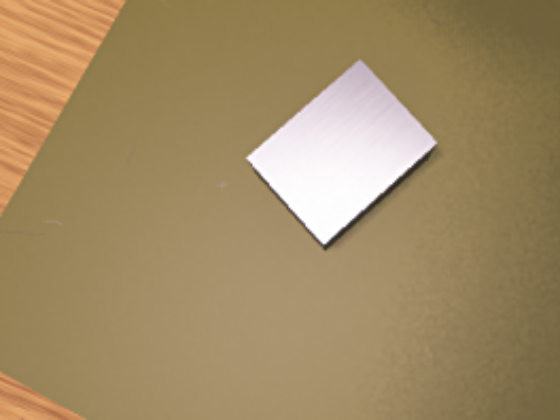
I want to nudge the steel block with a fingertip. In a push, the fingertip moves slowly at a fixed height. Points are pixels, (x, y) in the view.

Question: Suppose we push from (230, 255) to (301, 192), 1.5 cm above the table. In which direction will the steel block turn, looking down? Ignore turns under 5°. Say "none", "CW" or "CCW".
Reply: none
